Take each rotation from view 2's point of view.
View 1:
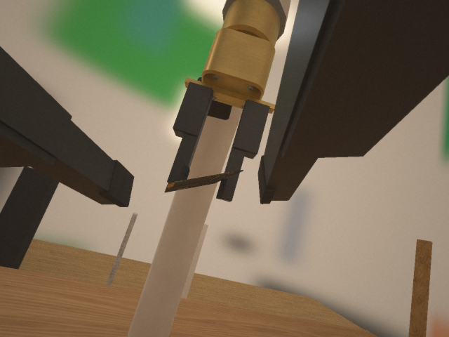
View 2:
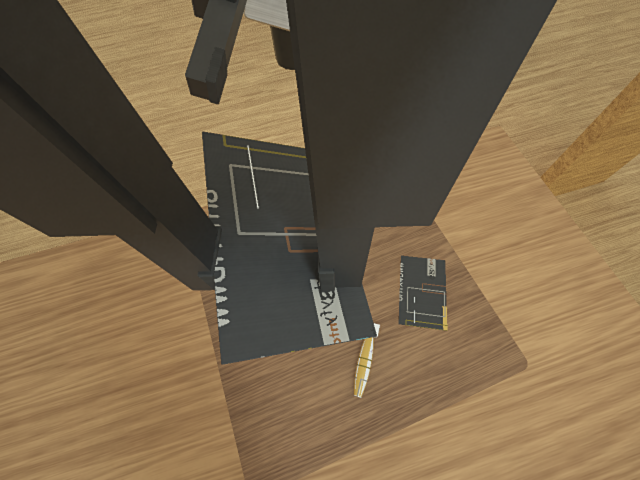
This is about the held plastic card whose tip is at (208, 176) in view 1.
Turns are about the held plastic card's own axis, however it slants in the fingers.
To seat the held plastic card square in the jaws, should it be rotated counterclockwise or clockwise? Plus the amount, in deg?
28.7 deg counterclockwise
